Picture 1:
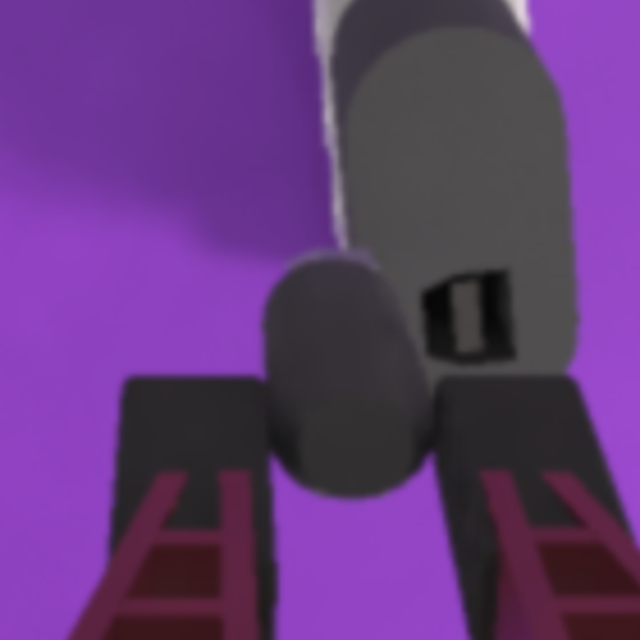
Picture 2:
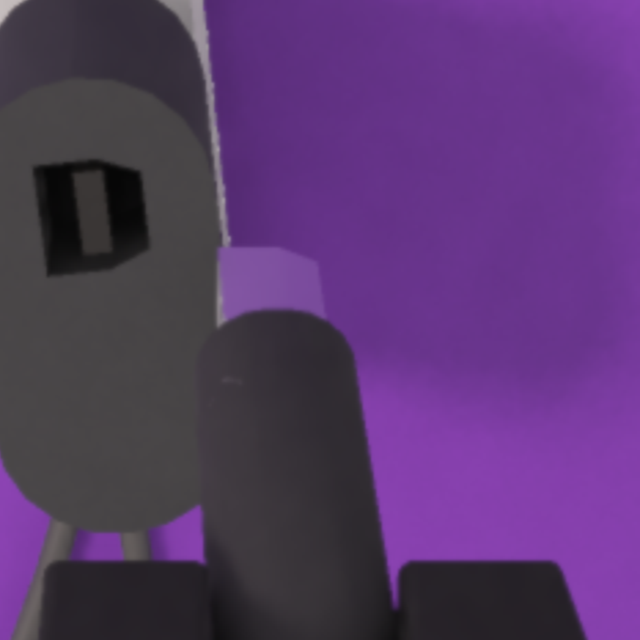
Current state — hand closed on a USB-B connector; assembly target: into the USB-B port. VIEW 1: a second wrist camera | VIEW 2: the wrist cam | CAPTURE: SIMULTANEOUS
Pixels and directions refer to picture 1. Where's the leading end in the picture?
[326, 293]
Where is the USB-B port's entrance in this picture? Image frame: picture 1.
[467, 319]
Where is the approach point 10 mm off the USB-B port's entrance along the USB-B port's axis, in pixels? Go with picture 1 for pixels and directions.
[479, 356]
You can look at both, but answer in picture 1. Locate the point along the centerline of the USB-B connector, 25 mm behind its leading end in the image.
[338, 355]
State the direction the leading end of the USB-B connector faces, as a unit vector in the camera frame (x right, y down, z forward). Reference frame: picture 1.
[0.00, -0.25, 0.97]
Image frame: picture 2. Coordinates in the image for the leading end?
[266, 294]
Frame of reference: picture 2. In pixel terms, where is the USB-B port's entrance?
[92, 216]
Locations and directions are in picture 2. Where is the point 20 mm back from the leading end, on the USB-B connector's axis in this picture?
[280, 427]
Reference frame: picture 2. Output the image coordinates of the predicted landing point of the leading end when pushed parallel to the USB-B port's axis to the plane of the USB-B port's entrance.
[263, 269]
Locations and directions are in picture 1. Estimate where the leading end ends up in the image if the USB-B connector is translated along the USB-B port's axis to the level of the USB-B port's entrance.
[323, 274]
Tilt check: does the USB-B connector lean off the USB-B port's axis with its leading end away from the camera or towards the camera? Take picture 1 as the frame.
Away
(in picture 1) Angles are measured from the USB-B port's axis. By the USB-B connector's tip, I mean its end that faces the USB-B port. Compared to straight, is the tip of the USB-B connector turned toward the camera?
No
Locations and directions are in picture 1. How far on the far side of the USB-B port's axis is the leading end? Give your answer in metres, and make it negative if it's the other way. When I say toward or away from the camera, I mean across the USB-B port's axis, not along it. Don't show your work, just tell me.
-0.0071
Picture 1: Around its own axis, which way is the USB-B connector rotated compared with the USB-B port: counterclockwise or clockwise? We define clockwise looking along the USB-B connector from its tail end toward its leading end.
Clockwise
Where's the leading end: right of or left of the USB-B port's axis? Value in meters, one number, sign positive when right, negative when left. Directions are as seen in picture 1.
-0.0115
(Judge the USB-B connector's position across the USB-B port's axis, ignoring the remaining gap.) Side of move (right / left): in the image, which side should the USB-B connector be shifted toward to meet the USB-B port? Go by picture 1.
Right
